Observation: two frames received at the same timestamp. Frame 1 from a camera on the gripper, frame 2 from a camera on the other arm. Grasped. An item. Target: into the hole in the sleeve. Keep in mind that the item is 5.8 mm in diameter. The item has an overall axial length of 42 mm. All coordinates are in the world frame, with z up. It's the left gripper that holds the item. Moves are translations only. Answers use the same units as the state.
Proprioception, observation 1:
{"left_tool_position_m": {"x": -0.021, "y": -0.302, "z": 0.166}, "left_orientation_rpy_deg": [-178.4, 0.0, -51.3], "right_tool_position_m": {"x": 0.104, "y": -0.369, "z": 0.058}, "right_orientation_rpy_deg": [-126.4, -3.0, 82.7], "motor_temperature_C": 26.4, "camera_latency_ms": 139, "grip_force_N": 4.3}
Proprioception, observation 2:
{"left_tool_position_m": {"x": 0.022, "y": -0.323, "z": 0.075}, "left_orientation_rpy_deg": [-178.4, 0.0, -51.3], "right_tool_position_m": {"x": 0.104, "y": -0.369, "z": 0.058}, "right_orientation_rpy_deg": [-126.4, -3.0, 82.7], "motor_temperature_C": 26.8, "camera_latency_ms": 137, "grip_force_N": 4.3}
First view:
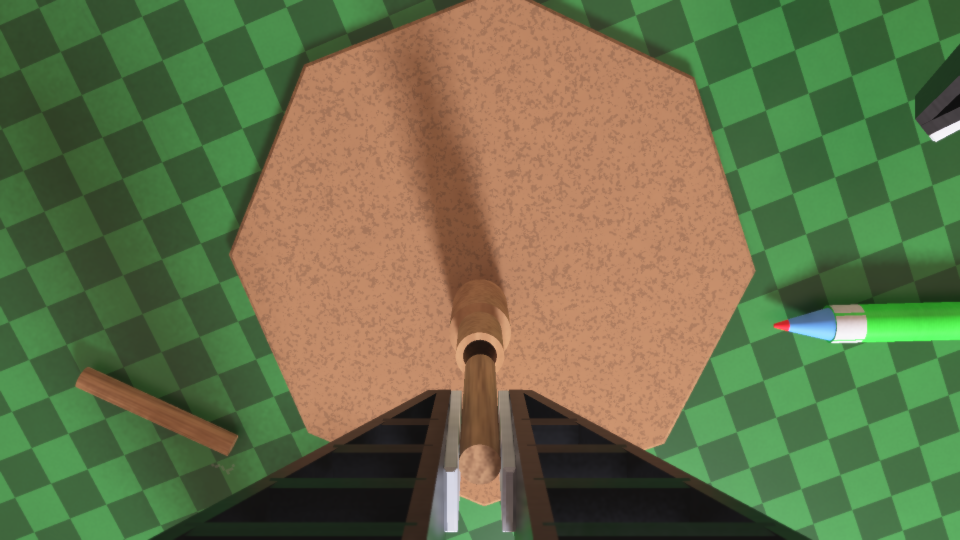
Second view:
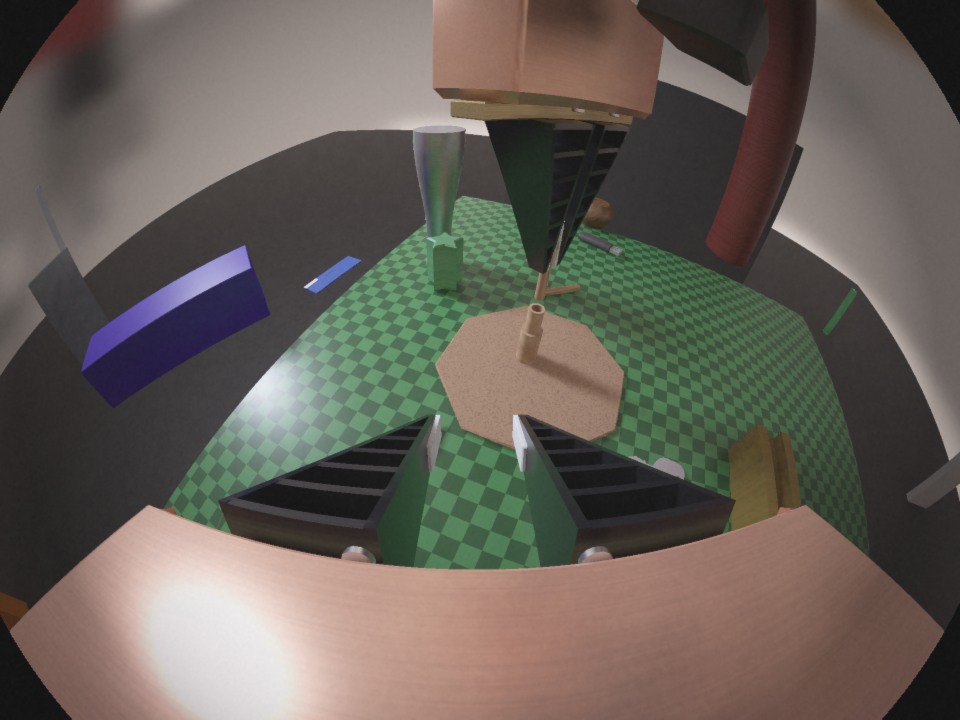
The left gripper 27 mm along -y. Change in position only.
{"x": 0.000, "y": -0.027, "z": 0.000}

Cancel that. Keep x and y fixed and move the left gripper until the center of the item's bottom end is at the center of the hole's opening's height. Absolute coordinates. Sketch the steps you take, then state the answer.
Now at {"x": 0.022, "y": -0.323, "z": 0.075}
Move by {"x": 0.000, "y": 0.000, "z": -0.008}
x: 0.022 + 0.000 = 0.022
y: -0.323 + 0.000 = -0.323
z: 0.075 - 0.008 = 0.067
Answer: {"x": 0.022, "y": -0.323, "z": 0.067}

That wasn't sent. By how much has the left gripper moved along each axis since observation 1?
{"x": 0.043, "y": -0.021, "z": -0.091}

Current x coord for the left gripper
0.022
